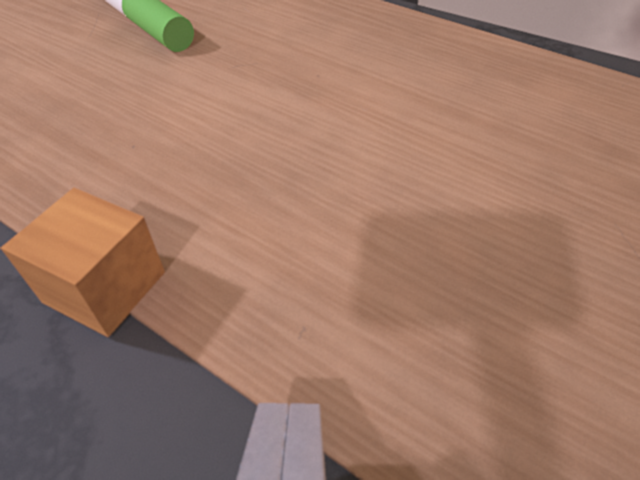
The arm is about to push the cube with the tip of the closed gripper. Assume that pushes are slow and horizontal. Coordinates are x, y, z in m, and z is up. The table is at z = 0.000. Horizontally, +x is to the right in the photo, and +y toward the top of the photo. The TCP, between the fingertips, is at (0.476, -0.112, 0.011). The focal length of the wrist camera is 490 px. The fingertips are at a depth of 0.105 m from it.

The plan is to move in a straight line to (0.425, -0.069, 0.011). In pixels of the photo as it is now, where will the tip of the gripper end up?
(109, 277)

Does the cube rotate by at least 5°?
No.
